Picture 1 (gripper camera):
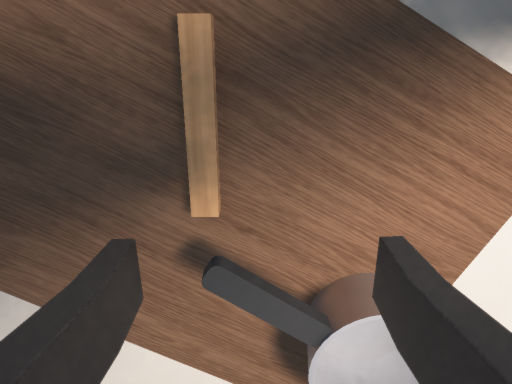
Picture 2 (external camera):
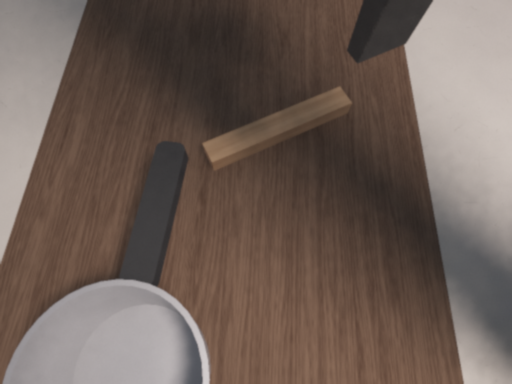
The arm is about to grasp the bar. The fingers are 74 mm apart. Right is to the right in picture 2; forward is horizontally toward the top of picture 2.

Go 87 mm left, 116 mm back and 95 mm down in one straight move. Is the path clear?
Yes
